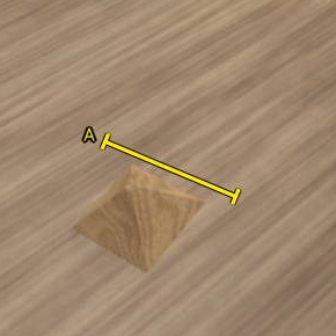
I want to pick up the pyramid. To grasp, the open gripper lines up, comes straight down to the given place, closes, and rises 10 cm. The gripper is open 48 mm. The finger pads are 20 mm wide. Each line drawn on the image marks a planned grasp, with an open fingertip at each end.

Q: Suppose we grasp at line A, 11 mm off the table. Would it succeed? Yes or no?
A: No
